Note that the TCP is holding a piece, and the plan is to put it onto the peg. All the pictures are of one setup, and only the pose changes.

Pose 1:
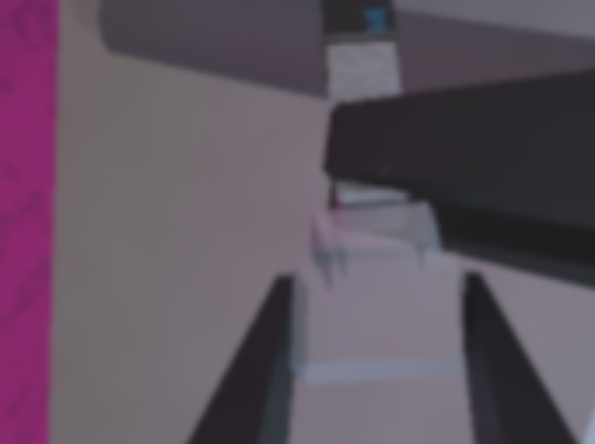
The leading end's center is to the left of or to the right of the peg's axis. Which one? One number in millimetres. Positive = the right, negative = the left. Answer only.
0.5
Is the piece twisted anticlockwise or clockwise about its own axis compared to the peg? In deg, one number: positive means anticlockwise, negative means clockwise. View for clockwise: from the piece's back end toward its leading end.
9
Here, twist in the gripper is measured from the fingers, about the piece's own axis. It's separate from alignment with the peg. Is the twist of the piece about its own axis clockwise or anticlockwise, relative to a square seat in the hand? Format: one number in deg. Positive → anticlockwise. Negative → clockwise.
9
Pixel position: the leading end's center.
(378, 233)
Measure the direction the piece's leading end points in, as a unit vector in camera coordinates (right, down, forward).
[-0.01, -0.87, 0.49]

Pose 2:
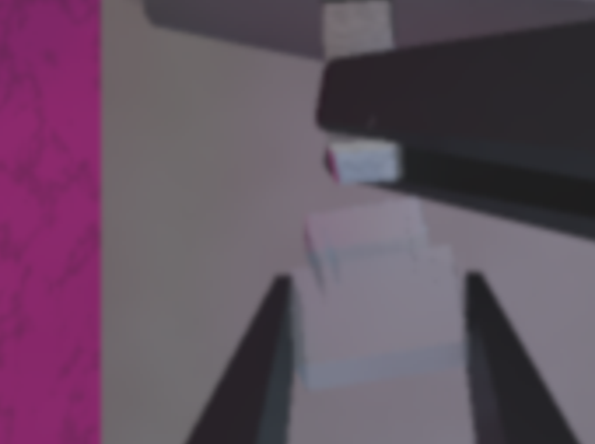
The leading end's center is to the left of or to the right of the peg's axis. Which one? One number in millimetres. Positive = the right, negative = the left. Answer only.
0.0
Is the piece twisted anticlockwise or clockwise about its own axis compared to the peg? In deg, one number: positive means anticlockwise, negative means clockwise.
3
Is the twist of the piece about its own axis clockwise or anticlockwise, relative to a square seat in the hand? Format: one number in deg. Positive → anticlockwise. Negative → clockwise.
7
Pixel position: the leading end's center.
(369, 235)
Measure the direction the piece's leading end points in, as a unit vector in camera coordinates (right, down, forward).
[-0.11, -0.82, 0.56]

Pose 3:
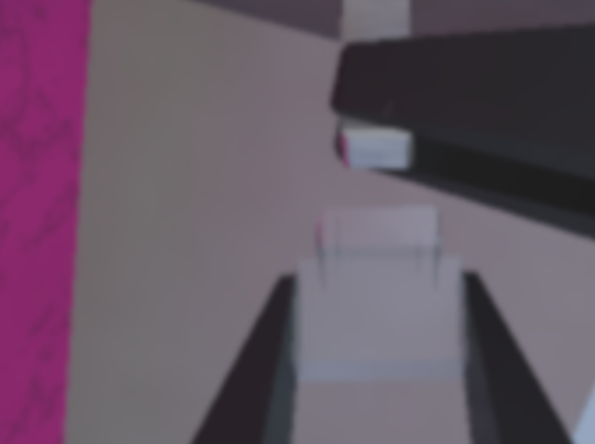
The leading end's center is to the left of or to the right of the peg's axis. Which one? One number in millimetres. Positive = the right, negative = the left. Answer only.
0.0
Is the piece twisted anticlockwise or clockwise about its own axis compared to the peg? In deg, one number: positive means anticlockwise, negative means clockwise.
0
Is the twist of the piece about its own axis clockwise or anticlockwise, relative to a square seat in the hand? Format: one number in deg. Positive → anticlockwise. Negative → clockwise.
0
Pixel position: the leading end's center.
(378, 233)
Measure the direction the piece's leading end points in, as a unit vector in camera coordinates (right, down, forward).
[-0.01, -0.87, 0.49]

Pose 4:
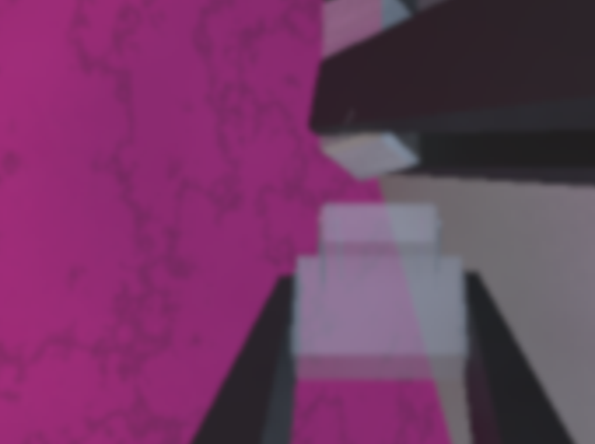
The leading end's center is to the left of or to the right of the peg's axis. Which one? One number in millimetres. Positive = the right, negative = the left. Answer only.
1.8
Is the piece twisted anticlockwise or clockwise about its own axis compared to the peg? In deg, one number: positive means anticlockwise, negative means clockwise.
-31
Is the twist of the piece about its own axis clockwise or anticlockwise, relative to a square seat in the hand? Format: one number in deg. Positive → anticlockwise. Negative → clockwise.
0
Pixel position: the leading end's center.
(379, 234)
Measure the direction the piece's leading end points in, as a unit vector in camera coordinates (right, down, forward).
[0.00, -0.83, 0.56]

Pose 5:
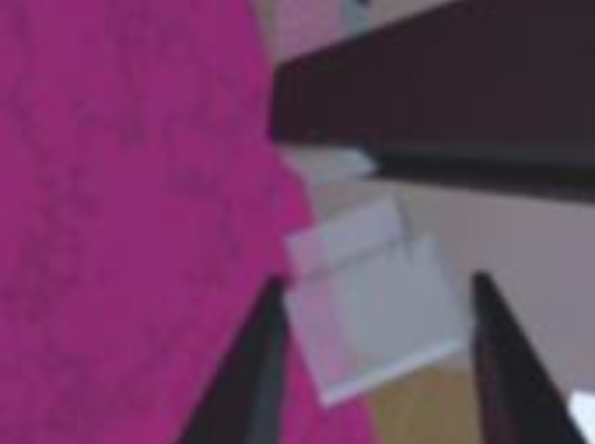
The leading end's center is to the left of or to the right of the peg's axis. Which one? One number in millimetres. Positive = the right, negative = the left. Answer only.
1.8
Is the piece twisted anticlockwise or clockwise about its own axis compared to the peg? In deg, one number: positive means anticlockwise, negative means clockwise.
-24
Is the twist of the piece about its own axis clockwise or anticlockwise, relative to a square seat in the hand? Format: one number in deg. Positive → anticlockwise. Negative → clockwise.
0
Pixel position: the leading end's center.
(343, 237)
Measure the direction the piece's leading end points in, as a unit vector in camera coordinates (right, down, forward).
[-0.39, -0.84, 0.38]

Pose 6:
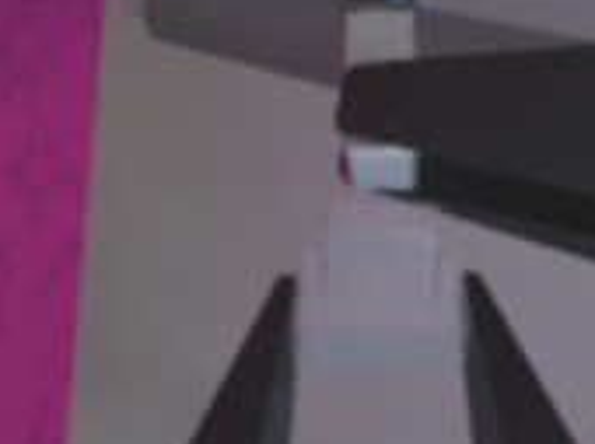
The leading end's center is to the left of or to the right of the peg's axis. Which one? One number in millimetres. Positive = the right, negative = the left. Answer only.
-0.4
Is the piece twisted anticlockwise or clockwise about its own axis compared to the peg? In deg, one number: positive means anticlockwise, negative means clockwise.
-2
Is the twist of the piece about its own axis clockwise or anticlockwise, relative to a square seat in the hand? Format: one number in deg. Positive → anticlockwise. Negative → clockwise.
-2
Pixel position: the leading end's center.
(380, 244)
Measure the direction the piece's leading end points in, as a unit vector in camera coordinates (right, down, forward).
[0.01, -0.63, 0.77]

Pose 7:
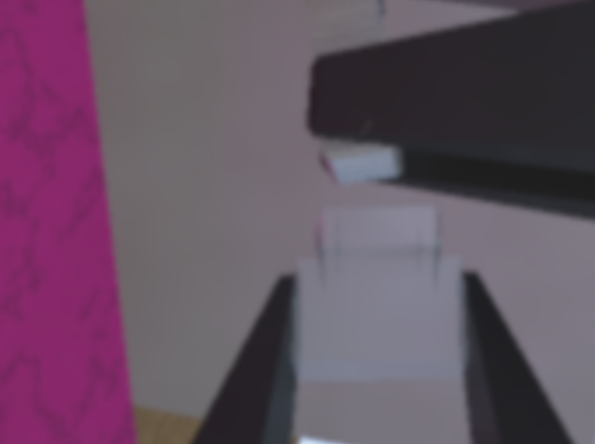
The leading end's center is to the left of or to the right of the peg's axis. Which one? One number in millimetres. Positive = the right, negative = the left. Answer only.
1.4
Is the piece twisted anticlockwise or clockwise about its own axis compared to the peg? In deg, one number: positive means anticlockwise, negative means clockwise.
-6
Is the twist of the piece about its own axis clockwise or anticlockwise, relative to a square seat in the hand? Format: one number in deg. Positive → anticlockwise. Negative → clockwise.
0
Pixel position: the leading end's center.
(378, 233)
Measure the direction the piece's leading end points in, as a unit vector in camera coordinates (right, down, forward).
[-0.01, -0.87, 0.49]

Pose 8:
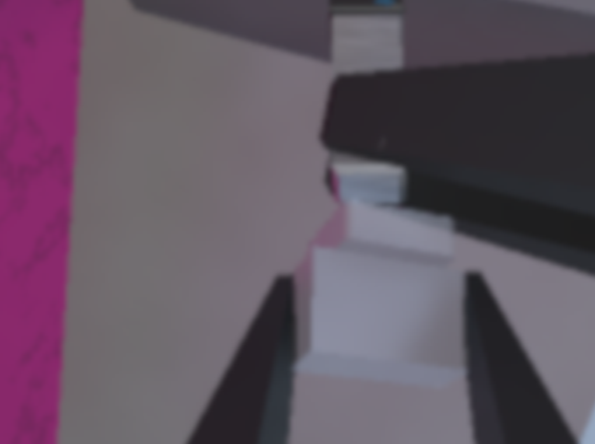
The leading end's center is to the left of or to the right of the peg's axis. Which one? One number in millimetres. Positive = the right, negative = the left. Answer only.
1.8
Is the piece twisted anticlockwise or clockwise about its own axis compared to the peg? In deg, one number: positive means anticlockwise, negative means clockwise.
-23
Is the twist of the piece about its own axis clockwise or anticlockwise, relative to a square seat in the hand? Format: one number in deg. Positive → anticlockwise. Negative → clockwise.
-23
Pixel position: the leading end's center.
(378, 233)
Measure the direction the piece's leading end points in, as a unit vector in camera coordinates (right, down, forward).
[-0.01, -0.87, 0.49]
